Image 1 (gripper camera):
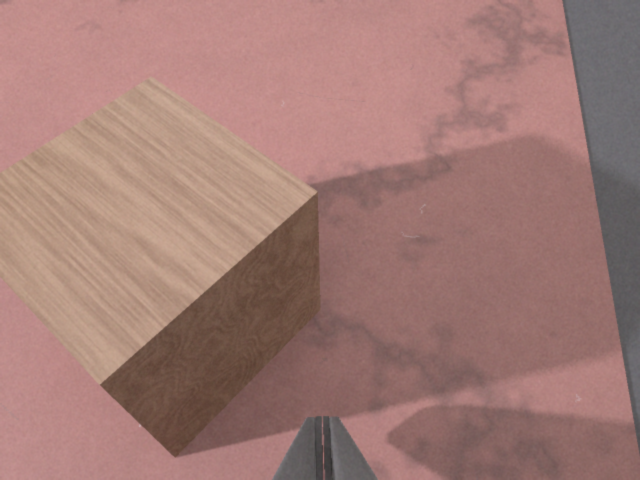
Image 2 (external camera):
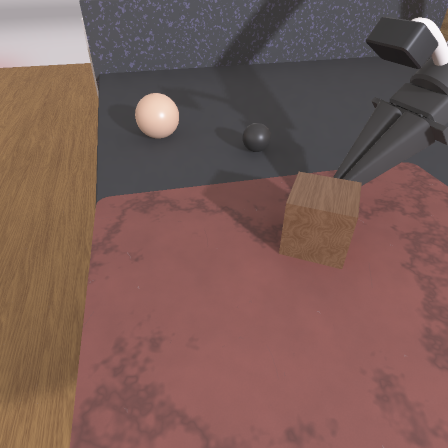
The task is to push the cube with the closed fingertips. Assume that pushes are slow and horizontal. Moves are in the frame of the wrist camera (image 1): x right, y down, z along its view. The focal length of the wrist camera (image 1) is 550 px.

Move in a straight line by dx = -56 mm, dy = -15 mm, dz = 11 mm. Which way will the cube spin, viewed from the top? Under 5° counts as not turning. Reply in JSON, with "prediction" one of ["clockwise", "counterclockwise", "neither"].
{"prediction": "clockwise"}

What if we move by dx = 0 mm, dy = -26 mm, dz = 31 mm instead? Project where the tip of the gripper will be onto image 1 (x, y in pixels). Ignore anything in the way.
(322, 311)

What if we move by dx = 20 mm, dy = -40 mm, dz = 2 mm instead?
(400, 274)

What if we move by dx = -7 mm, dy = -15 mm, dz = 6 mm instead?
(296, 365)
